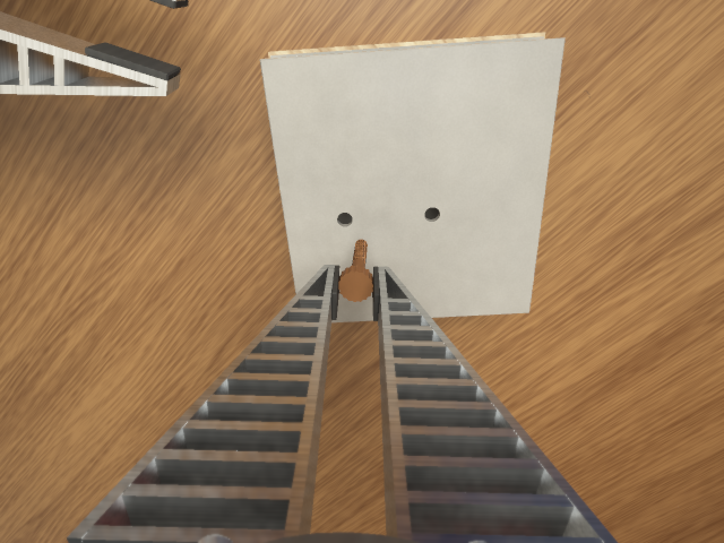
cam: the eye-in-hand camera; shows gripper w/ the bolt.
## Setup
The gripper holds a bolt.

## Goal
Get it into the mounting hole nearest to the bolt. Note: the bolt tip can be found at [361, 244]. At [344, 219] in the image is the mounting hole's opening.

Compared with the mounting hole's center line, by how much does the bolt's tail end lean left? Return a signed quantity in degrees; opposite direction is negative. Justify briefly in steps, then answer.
Tip at [361, 244]
30 mm back along its center line: [356, 281]
If it were straight, that would be at [360, 281]
The difference has a component of 4.5 px left
At about 2.94 px/mm, that's 4.5 / 2.94 = 1.5 mm
Its tail end leans asin(1.5 / 30) = 3° that way, so its tip points right
So: 3

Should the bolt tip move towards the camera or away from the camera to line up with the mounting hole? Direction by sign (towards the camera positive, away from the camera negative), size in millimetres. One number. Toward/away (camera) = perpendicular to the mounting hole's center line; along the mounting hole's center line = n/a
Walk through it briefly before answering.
Tip at [361, 244], mounting hole at [344, 219]
Gap along the axis ≈ 2.2 mm
Pushed straight in, it lands at [361, 242]
Its miss has a component of 21.7 px away from the camera
Scale that way ≈ 2.32 px/mm
Offset = 21.7 / 2.32 = 9.4 mm
So: 9.4
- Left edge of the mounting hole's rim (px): [337, 219]
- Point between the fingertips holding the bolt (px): [356, 278]
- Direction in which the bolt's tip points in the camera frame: [0.06, -0.47, 0.88]
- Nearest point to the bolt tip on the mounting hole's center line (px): [344, 221]
